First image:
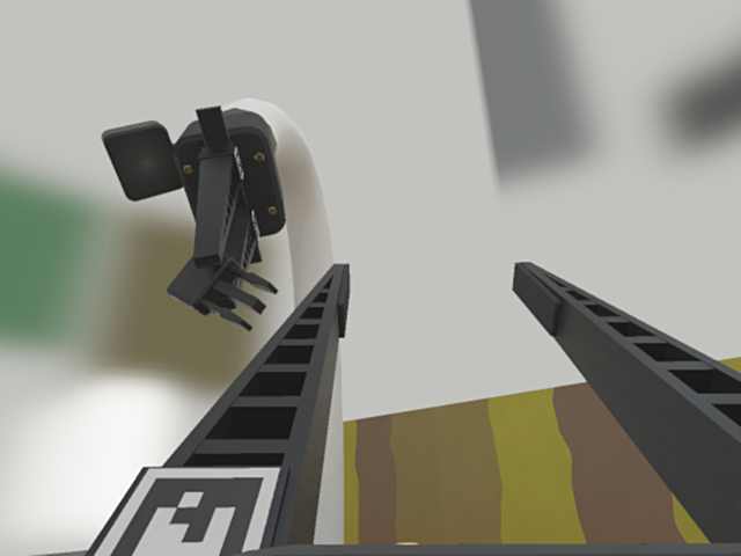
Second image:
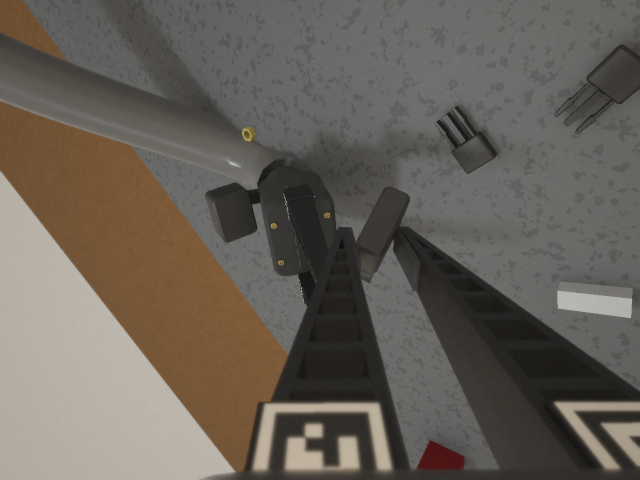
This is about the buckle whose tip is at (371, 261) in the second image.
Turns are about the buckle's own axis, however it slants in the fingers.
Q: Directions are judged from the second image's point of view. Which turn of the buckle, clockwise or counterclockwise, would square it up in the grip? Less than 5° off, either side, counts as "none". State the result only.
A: counterclockwise
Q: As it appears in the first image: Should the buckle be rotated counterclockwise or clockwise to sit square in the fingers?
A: clockwise
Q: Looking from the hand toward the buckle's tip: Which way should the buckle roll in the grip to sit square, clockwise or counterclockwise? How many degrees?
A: 28° counterclockwise
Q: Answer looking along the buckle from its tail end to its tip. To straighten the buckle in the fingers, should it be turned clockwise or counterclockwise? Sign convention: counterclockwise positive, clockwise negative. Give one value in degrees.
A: 28
